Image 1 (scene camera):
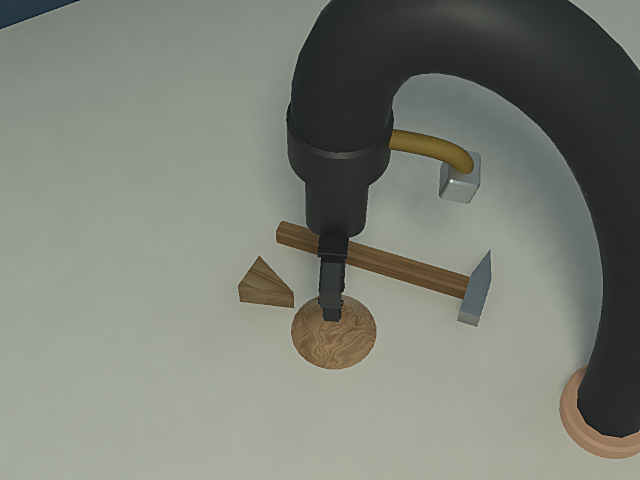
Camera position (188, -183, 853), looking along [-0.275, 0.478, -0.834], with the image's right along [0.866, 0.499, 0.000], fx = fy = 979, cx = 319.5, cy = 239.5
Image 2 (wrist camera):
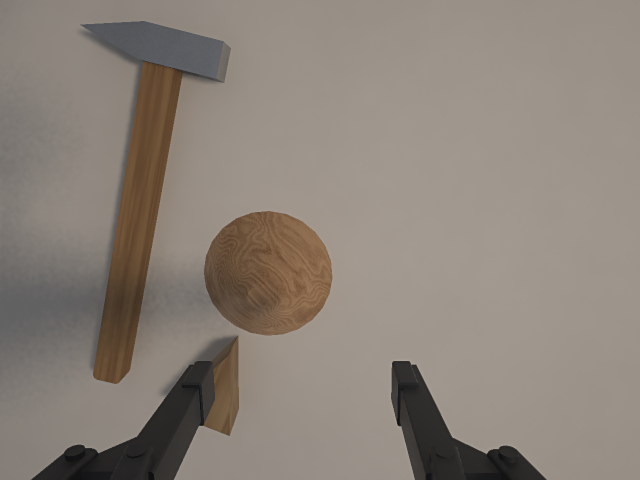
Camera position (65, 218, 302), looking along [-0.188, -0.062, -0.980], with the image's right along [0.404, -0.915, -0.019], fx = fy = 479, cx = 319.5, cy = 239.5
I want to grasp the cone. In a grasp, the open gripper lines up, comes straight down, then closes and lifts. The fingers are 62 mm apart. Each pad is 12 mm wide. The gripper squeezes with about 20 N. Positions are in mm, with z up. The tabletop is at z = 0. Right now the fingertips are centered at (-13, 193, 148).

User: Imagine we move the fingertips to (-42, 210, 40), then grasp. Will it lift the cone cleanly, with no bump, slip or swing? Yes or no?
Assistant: No

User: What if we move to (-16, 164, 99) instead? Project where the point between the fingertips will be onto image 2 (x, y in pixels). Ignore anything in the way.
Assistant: (363, 359)

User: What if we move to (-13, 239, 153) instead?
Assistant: (174, 335)

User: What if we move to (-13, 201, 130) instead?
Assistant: (287, 350)

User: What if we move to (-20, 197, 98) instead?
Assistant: (293, 337)

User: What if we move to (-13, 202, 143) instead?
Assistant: (281, 365)

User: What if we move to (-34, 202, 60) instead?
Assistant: (280, 329)

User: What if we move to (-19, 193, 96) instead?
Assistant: (304, 337)

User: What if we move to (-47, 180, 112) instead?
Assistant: (302, 417)
